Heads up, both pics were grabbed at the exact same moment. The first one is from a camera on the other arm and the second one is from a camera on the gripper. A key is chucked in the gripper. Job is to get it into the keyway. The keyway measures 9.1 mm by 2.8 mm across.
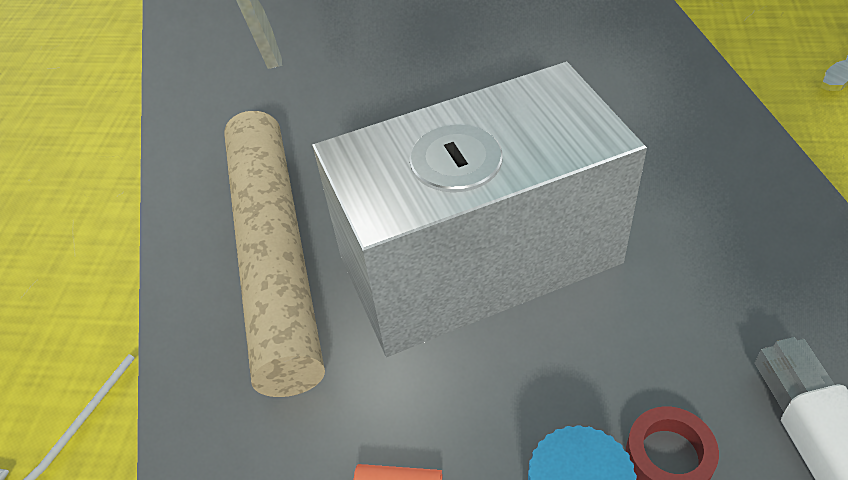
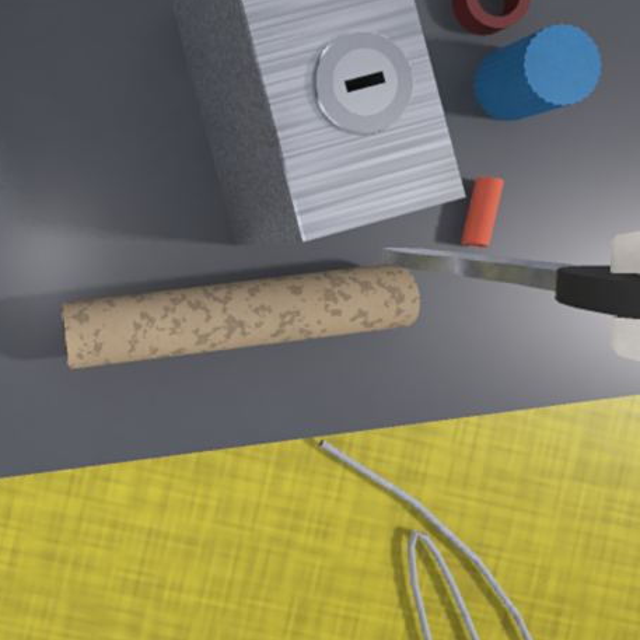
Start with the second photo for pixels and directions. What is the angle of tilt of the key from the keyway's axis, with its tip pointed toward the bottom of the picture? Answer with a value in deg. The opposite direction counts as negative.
-8
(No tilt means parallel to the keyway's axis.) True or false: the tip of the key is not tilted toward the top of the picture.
False
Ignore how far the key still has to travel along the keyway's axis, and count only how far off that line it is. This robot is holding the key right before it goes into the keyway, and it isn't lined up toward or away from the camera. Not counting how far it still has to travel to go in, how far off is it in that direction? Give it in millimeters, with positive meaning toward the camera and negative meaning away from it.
+21 mm
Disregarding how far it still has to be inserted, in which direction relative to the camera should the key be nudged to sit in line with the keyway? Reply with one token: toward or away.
away
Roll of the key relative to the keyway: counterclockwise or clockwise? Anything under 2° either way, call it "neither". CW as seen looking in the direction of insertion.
clockwise
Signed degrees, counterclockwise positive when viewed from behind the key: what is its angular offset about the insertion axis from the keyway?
-15
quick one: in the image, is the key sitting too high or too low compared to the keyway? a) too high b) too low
b
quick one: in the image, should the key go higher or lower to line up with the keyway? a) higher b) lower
a
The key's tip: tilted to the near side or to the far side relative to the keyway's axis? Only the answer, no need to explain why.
near side
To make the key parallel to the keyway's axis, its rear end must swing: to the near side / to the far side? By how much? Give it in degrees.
7° to the near side
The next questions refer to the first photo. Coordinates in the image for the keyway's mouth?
[455, 154]
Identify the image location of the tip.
[276, 62]
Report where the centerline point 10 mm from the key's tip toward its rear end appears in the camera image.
[262, 30]
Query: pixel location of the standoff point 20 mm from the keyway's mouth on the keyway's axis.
[451, 89]
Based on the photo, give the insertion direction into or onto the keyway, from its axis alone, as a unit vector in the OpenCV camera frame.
[0.06, 0.65, 0.76]
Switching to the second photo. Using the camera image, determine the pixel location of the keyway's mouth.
[364, 81]
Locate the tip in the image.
[388, 255]
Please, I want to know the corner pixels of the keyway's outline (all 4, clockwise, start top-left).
[343, 80], [382, 70], [385, 82], [347, 93]
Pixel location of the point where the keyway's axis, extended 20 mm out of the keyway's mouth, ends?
[422, 50]
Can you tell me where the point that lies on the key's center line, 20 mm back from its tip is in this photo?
[489, 267]
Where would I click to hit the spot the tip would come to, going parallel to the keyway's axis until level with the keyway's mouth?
[318, 255]
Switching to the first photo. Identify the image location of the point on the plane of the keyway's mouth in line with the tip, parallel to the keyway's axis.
[299, 147]
